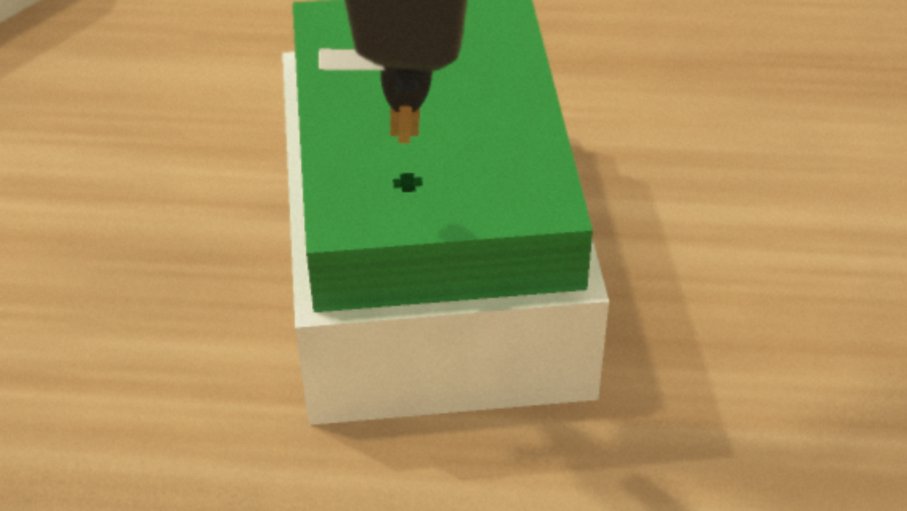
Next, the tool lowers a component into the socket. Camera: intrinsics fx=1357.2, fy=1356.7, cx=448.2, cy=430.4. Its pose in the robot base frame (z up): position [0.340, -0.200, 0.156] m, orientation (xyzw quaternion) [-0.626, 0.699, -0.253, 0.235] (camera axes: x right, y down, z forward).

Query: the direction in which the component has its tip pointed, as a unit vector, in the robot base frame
[0.36, 0.02, -0.93]
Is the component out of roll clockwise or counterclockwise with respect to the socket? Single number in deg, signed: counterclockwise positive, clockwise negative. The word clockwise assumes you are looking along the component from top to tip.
-4
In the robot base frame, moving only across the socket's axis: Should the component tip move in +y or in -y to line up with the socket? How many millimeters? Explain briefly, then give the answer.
Move right ≈ 0.2 mm, along [-0.06, -1.00, 0.00]
Move away from the camera ≈ 8.3 mm, along [1.00, -0.06, 0.00]
y: 0.2 × -1.0 + 8.3 × -0.06 = -0.7 mm
Answer: 0.7 mm -y
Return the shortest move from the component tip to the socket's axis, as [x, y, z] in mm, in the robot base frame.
[8.3, -0.7, 0.0]
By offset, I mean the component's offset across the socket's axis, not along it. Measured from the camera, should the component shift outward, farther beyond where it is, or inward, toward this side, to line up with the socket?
Outward
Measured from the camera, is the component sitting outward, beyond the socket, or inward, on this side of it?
Inward
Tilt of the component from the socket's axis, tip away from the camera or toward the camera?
away
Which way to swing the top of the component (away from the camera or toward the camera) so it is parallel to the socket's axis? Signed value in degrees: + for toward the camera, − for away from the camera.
-21
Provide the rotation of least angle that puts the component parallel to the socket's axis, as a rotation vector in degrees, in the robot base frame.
[-1, 21, 0]
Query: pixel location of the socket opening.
(408, 182)
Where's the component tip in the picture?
(404, 131)
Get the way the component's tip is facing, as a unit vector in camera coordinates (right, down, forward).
[-0.05, 0.33, 0.94]
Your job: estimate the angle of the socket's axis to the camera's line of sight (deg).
51
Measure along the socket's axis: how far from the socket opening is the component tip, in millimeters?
15.2 mm
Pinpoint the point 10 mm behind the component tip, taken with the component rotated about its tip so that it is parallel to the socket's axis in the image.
(401, 65)
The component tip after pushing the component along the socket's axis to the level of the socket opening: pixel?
(408, 221)
